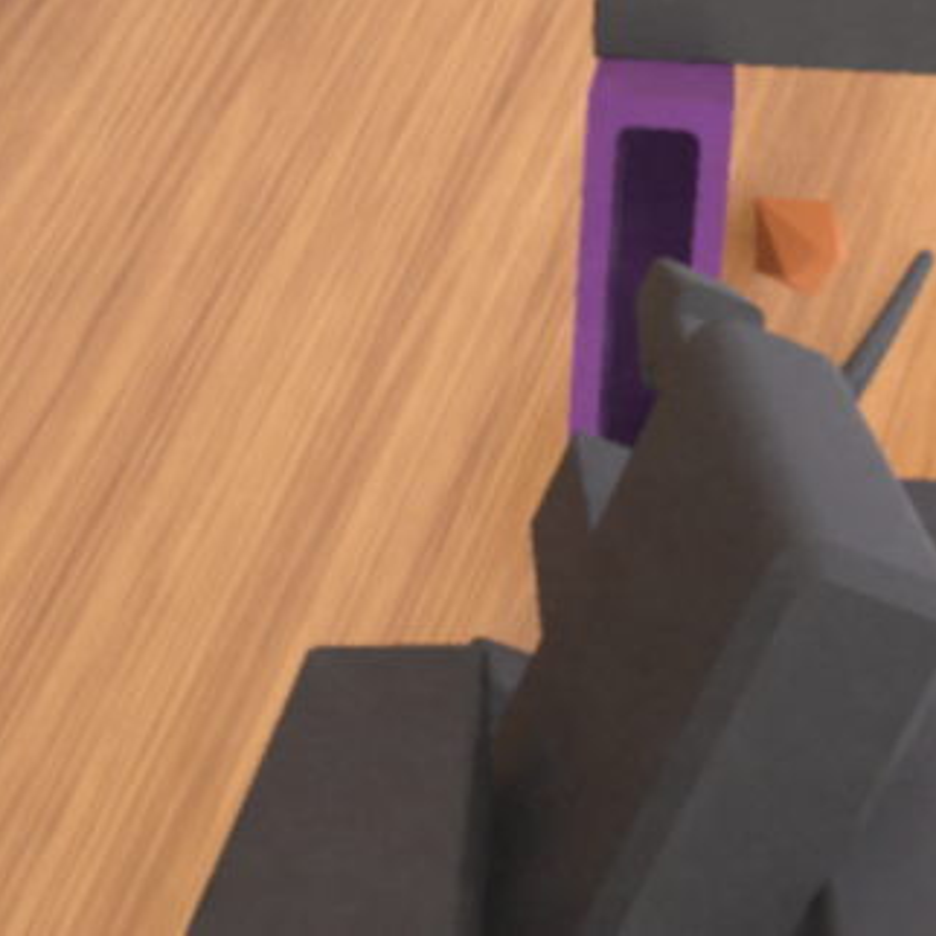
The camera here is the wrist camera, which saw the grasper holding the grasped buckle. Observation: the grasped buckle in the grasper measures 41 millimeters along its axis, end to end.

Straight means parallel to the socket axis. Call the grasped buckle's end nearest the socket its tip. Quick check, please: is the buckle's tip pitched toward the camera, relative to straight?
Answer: No
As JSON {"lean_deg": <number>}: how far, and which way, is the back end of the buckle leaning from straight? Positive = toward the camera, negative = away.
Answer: {"lean_deg": 2}
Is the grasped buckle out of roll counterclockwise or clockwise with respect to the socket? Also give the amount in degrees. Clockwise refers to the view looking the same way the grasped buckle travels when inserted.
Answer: Clockwise, 21 degrees
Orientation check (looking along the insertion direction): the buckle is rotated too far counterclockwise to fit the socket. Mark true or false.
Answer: False
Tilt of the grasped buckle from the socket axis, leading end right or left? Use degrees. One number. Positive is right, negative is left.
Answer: -9
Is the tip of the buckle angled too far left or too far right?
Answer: Too far left
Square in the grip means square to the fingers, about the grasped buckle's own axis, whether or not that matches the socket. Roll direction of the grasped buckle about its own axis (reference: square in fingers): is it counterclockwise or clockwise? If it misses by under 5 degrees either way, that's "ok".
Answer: Clockwise
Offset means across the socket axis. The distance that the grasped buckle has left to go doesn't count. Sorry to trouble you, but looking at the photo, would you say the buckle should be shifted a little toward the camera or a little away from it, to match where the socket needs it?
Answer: away
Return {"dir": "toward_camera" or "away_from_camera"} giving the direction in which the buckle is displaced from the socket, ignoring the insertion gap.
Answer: {"dir": "toward_camera"}
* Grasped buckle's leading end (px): (591, 487)
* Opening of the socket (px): (643, 350)
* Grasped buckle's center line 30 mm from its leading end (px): (645, 799)
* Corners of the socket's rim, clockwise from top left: (616, 124), (702, 131), (669, 560), (589, 553)
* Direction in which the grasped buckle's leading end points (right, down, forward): [-0.10, -0.27, 0.96]
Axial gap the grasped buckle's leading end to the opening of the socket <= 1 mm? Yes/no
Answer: No
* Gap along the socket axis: 25 mm
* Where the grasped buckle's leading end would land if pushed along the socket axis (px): (617, 329)
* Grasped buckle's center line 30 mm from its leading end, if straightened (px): (538, 804)
